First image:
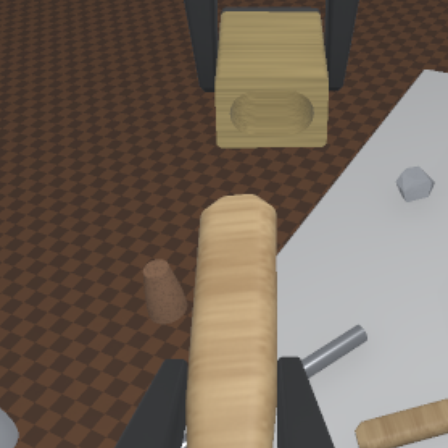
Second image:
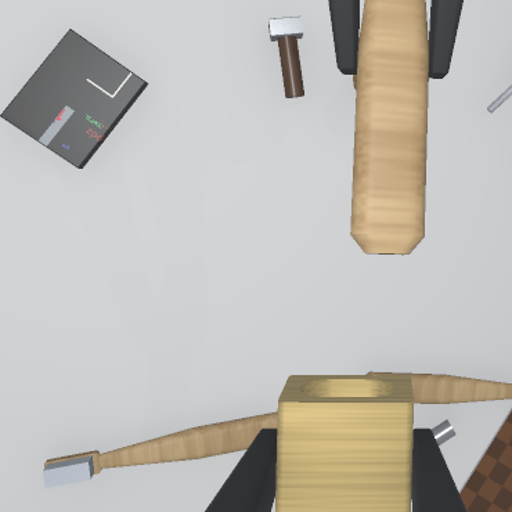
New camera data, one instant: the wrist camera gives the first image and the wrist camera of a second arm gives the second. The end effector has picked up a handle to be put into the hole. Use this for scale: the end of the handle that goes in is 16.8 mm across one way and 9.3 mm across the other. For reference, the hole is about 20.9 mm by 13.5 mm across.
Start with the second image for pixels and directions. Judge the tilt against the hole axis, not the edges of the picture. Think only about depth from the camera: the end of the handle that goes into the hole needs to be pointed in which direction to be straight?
Away from the camera
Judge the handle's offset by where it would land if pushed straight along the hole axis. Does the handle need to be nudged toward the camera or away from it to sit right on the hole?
Toward it
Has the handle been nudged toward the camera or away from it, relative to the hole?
Away from it
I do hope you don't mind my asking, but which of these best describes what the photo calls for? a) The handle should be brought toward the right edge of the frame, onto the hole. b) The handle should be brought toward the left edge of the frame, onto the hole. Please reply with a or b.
b
